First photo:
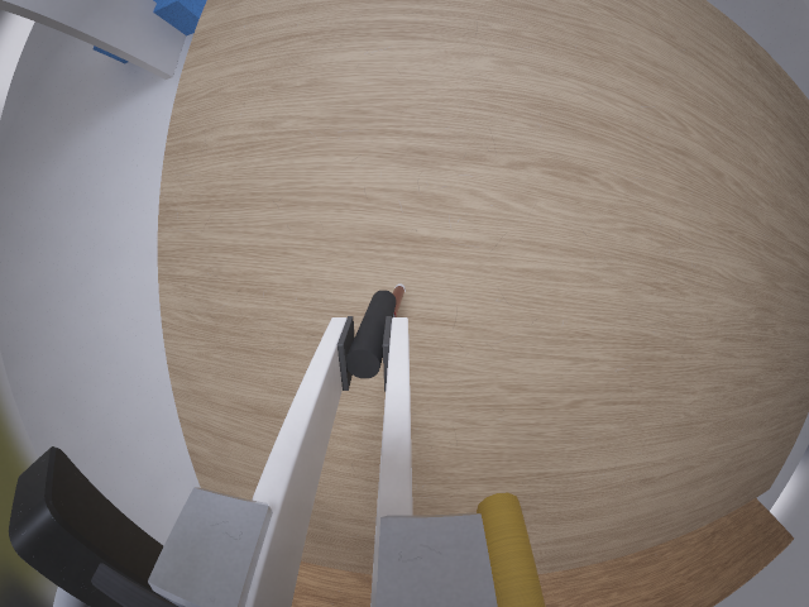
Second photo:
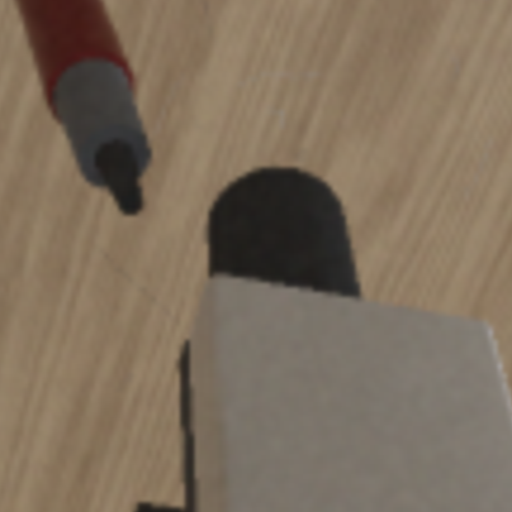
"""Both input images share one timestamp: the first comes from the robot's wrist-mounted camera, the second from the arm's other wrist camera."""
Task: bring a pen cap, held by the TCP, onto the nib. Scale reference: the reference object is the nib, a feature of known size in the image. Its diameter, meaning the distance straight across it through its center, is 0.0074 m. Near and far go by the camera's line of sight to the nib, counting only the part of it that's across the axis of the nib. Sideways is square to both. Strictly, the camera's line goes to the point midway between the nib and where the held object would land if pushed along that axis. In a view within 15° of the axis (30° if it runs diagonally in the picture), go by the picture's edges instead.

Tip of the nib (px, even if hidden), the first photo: (384, 325)
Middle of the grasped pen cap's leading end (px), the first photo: (384, 301)
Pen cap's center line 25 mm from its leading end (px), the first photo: (375, 324)
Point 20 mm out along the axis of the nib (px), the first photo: (378, 338)
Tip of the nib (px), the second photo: (131, 205)
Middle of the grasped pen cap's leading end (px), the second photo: (276, 226)
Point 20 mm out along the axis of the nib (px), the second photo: (182, 345)
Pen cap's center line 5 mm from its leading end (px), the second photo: (280, 256)
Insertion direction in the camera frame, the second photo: [-0.23, -0.53, 0.82]
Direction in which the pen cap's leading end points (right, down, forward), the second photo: [-0.04, -0.48, 0.87]
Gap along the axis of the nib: 1 mm
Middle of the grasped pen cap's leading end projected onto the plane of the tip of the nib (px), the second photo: (272, 218)
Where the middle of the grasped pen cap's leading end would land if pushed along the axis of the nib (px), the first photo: (384, 300)
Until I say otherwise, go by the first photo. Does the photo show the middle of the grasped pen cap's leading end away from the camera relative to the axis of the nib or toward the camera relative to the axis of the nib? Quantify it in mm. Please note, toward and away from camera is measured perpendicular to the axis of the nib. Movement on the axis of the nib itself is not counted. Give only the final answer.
12 mm toward
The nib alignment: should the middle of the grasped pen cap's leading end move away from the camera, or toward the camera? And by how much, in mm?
12 mm away
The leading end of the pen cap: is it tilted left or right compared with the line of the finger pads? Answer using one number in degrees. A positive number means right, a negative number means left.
4
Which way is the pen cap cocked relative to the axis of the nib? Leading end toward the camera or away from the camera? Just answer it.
Toward
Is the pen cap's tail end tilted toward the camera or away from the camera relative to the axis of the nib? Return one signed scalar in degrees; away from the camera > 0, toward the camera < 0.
11
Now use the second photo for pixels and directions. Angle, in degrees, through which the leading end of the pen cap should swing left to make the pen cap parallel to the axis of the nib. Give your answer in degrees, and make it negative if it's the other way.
9
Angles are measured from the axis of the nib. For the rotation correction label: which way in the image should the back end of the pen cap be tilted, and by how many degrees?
Right, 9°
